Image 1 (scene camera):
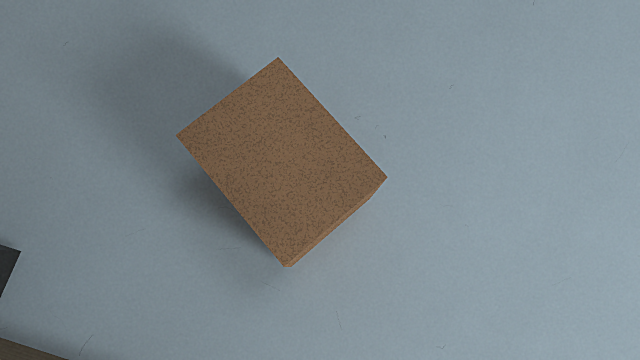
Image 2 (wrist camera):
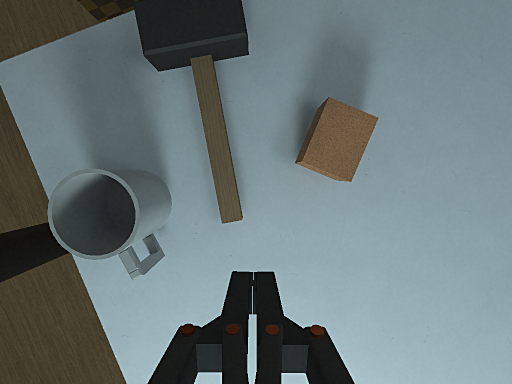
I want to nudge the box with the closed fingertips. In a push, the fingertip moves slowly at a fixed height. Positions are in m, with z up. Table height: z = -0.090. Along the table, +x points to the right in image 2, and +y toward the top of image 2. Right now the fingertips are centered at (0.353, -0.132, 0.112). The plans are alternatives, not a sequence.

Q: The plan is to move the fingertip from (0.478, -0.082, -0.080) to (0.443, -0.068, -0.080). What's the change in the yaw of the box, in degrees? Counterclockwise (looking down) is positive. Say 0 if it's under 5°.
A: -37

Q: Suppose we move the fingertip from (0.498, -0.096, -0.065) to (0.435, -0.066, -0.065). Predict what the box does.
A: It slides, and turns clockwise by about 40° (seen from above).
